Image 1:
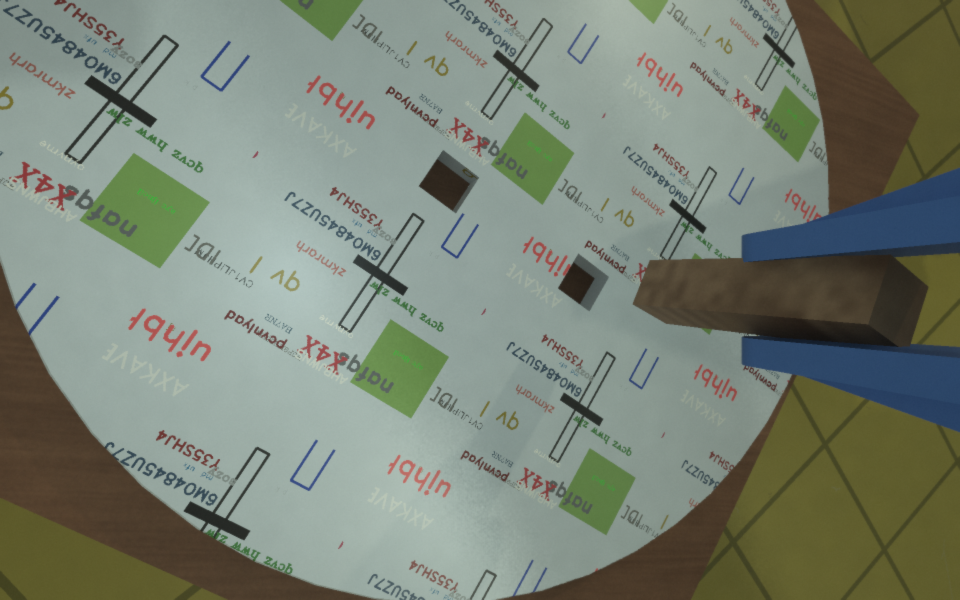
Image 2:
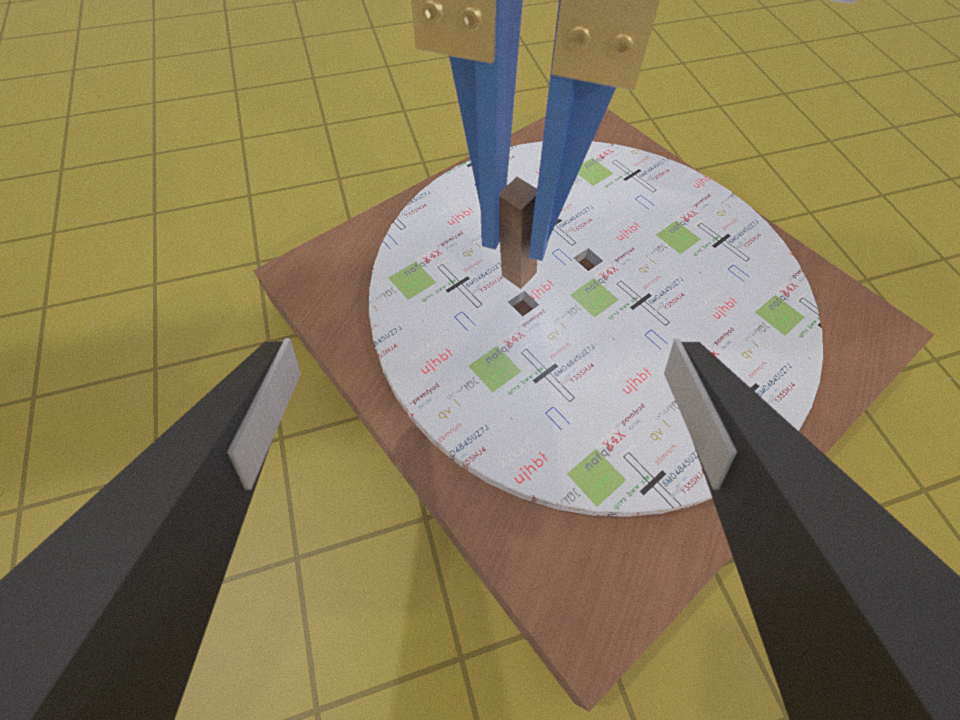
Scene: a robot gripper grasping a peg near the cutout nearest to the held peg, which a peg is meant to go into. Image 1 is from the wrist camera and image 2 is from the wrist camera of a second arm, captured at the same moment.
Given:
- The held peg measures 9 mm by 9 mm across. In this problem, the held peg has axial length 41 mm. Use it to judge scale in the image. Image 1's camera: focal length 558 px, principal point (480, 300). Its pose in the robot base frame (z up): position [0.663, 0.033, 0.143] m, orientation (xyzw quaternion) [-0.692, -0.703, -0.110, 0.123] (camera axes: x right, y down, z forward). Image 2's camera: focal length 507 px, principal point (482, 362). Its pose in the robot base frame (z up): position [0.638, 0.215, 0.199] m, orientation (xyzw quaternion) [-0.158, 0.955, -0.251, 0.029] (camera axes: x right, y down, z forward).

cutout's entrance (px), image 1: (583, 282)
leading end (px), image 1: (658, 292)
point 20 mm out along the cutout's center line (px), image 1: (637, 277)
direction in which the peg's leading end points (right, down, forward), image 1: [-0.42, -0.05, 0.91]
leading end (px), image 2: (519, 274)
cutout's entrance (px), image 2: (523, 303)
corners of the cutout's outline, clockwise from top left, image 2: (507, 301), (524, 290), (539, 304), (522, 316)
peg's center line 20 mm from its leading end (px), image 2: (519, 239)
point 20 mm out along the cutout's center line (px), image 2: (528, 271)
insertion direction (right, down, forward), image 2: [-0.02, 0.49, 0.87]
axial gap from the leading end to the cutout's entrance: 21.2 mm
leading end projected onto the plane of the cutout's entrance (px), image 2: (514, 308)
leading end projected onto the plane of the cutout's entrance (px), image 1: (598, 295)

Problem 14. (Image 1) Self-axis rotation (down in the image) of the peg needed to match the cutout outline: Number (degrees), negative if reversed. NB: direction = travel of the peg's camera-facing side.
-9

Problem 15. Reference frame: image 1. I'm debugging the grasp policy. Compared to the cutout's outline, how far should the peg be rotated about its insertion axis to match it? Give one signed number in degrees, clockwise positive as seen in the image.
9°

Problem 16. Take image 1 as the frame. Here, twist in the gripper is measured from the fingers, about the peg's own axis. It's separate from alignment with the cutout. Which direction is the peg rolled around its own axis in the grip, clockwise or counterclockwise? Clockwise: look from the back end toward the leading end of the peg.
clockwise

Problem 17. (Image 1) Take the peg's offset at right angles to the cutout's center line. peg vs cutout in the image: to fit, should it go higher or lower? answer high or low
high

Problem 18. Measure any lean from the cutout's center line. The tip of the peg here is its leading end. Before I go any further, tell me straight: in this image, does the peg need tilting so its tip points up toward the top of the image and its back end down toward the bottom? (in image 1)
No

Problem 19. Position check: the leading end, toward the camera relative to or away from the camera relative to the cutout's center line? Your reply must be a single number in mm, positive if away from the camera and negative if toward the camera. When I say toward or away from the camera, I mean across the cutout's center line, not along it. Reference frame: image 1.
+3.4

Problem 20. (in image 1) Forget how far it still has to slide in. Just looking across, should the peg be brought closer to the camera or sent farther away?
closer

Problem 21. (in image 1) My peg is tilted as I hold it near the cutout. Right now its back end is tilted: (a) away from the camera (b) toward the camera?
a

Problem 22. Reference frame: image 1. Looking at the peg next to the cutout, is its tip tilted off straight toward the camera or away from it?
Its tip is tilted off toward the camera.

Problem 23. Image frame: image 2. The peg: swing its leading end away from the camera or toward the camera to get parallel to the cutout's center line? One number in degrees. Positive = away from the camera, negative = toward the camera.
-5

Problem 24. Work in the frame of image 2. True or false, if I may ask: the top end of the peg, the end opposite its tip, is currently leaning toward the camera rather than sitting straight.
True

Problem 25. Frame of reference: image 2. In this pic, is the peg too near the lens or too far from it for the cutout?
Too near

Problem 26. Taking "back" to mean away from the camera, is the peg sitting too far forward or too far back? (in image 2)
too far forward
